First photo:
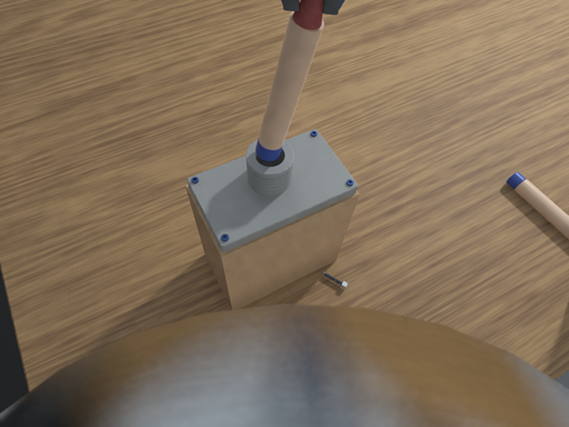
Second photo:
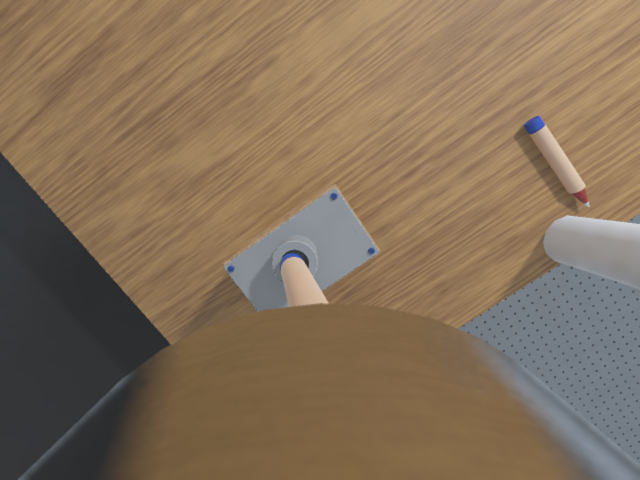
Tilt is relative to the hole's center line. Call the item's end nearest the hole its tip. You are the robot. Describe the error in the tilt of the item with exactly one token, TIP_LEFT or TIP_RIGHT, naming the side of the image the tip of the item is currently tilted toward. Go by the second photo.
TIP_LEFT
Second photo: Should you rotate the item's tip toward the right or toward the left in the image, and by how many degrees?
Toward the right, 10°
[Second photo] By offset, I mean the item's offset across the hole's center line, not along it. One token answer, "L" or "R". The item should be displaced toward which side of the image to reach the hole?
R
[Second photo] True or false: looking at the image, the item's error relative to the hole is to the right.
False
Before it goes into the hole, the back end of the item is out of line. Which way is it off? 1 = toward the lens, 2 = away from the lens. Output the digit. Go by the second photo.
1
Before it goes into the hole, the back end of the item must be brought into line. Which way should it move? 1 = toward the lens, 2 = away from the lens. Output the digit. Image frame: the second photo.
2
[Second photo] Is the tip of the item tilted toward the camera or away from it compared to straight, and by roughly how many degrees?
Away from the camera, 4°
